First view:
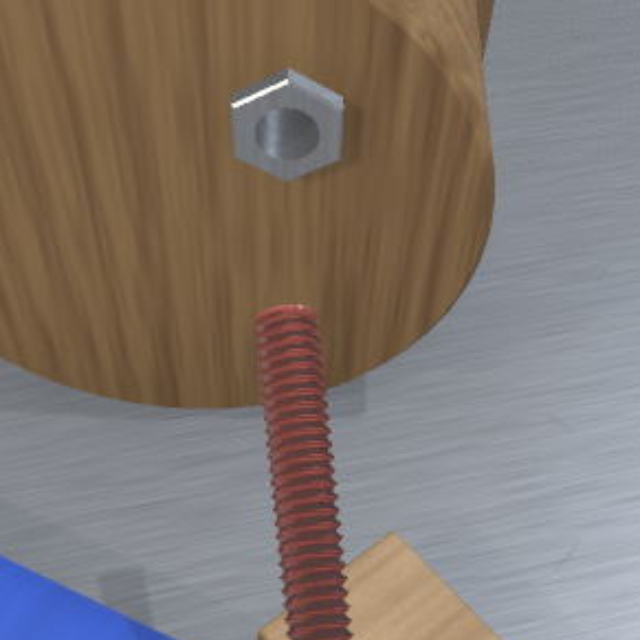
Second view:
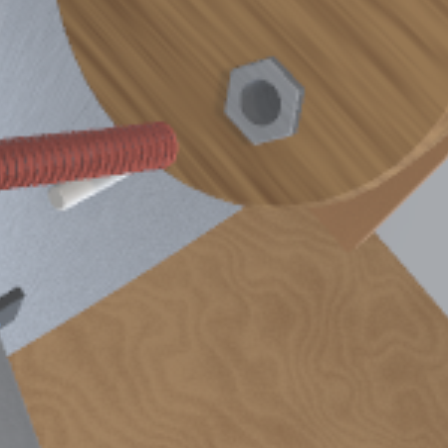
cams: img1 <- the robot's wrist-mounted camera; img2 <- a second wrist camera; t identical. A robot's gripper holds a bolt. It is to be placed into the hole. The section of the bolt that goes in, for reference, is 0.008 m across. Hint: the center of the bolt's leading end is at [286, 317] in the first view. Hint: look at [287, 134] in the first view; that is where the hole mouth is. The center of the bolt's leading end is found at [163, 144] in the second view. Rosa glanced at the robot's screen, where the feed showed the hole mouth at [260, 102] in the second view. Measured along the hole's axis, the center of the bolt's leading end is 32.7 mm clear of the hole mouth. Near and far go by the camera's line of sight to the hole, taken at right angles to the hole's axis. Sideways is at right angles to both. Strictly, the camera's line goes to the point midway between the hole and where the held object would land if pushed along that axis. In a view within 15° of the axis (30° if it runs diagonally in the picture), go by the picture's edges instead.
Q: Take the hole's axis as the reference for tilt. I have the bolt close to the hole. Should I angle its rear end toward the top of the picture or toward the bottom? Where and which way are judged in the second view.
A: Bottom
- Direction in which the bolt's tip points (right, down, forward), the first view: [-0.11, -0.97, 0.22]
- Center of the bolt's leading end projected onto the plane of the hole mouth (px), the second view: [259, 104]
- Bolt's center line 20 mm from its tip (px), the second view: [62, 157]

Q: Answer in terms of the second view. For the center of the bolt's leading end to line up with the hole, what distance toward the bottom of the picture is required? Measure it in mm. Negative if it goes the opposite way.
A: 0
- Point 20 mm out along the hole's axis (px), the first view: [285, 242]
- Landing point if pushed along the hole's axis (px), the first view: [289, 134]
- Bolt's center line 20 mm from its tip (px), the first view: [302, 471]

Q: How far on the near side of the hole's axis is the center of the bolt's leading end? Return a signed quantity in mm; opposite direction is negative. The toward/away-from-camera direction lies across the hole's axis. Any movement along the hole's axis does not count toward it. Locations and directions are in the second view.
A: 0
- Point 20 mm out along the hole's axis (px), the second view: [204, 126]

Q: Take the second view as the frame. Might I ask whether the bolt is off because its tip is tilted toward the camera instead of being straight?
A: Yes

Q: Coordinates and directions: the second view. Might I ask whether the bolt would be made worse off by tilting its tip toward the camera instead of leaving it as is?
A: Yes

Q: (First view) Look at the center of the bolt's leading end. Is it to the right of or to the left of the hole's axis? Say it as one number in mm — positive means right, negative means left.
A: 0

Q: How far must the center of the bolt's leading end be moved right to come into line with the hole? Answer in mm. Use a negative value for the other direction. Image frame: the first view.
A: 0

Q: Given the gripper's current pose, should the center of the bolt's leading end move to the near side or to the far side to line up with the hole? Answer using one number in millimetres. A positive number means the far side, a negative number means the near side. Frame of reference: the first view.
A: 0

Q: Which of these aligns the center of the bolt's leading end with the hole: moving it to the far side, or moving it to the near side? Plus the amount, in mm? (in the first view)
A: 0 mm
